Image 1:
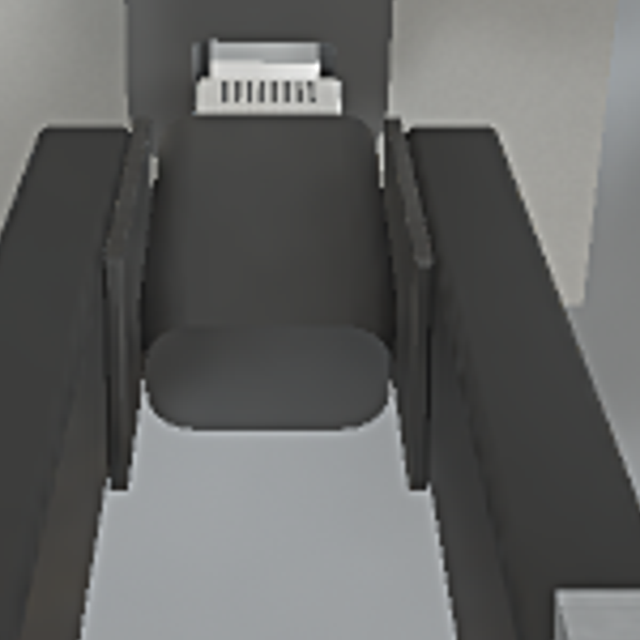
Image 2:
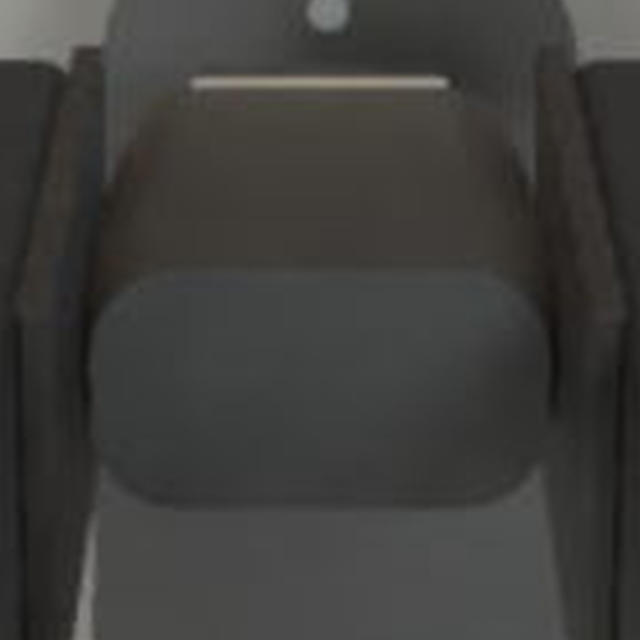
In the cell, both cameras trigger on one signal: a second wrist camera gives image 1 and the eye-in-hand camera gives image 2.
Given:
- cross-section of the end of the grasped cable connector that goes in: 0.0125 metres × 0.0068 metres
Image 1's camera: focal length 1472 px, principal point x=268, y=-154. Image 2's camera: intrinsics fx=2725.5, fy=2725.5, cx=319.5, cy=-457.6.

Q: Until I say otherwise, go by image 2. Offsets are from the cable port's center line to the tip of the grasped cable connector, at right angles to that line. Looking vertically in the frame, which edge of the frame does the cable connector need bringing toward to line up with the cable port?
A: The bottom edge
